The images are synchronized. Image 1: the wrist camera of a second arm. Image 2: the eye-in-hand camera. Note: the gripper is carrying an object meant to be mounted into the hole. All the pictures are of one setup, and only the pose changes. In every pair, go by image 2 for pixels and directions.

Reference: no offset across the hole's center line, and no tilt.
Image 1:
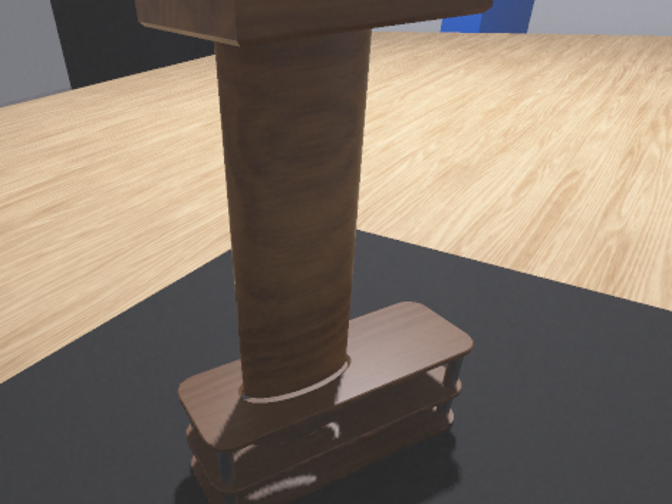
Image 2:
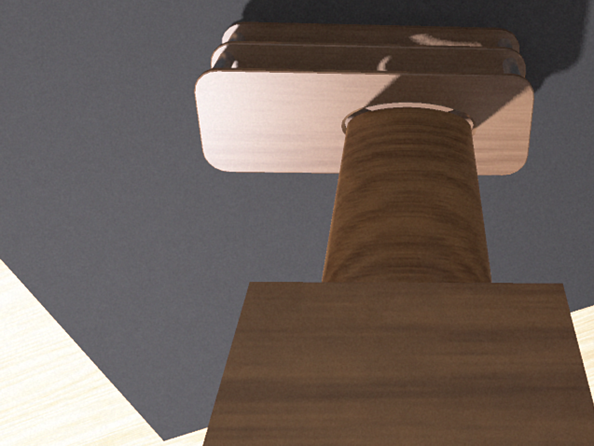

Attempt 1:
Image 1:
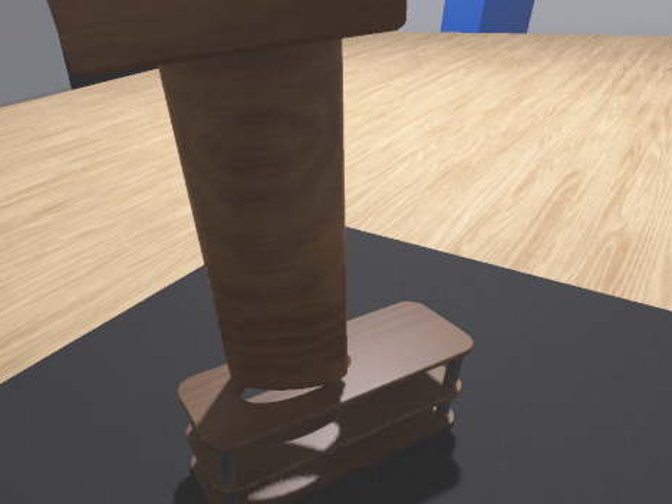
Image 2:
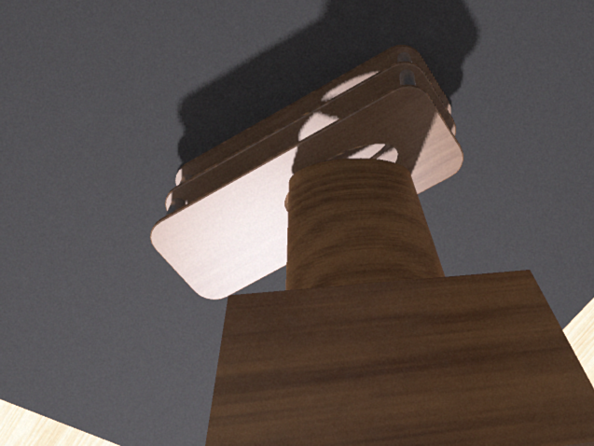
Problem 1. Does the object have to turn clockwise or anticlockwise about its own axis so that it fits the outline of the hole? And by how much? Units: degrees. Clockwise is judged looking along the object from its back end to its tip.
Anticlockwise, 31 degrees
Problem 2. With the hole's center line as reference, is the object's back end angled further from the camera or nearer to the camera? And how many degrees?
Nearer, 5 degrees
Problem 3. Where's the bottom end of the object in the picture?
[350, 179]
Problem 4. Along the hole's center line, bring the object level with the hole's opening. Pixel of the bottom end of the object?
[350, 176]
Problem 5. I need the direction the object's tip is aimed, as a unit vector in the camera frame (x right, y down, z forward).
[-0.19, -0.34, 0.92]

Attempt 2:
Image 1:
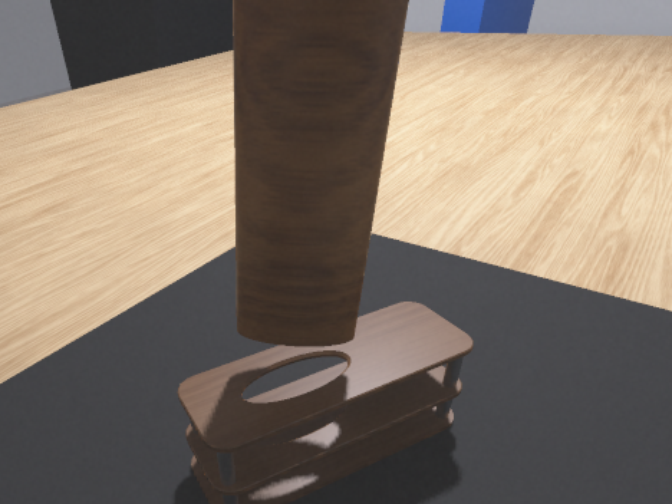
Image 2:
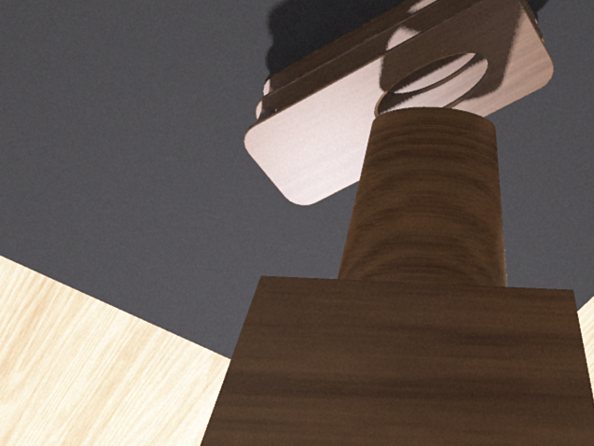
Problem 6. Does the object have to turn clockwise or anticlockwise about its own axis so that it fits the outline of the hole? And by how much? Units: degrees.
Anticlockwise, 32 degrees
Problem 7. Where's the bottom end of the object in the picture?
[433, 127]
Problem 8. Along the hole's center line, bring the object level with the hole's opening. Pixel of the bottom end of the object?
[432, 108]
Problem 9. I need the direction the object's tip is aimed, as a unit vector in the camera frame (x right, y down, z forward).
[0.02, -0.48, 0.88]

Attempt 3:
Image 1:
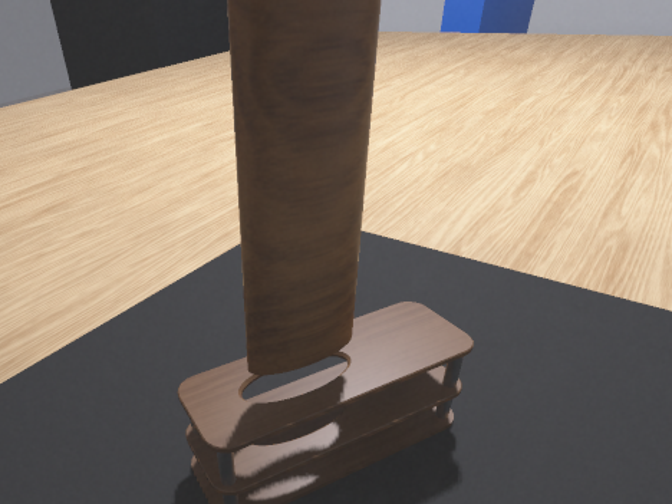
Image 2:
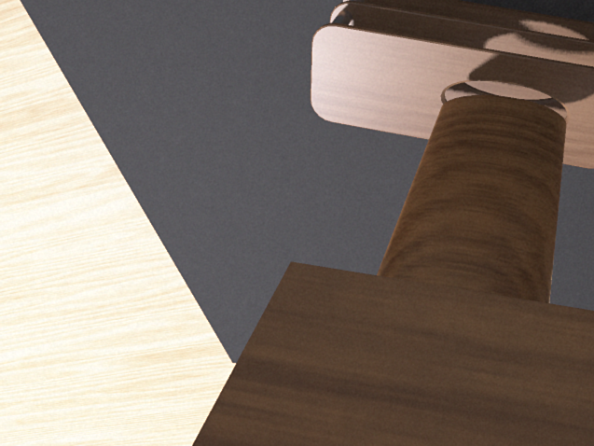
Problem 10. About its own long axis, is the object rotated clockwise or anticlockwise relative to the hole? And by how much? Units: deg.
Anticlockwise, 4 degrees
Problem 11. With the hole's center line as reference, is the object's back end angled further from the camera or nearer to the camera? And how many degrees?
Further, 2 degrees
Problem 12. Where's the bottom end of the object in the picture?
[502, 117]
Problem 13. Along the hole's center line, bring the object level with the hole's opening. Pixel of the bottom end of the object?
[506, 98]
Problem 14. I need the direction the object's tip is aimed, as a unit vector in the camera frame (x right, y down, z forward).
[0.19, -0.50, 0.84]

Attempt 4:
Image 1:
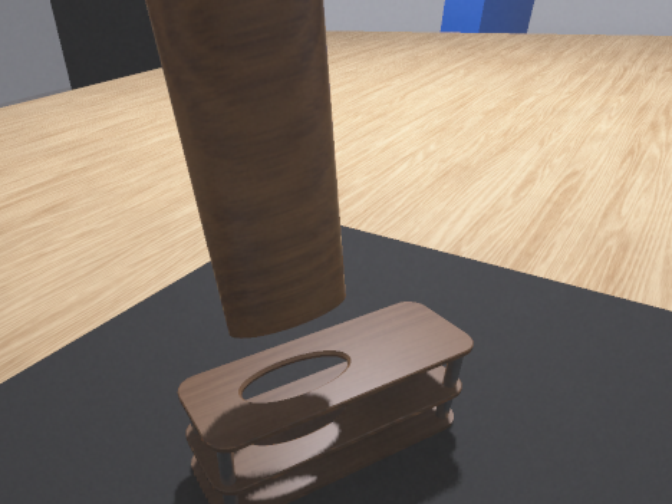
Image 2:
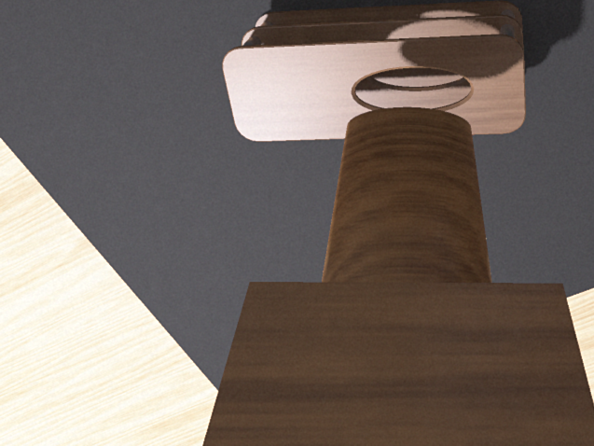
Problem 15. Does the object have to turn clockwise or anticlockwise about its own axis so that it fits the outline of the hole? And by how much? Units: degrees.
Anticlockwise, 7 degrees
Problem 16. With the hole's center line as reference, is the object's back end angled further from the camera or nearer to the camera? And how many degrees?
Further, 1 degree
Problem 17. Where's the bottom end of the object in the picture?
[409, 127]
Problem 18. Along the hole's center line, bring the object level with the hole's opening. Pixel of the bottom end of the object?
[417, 95]
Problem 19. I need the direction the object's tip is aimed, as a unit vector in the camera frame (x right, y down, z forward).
[-0.04, -0.48, 0.88]
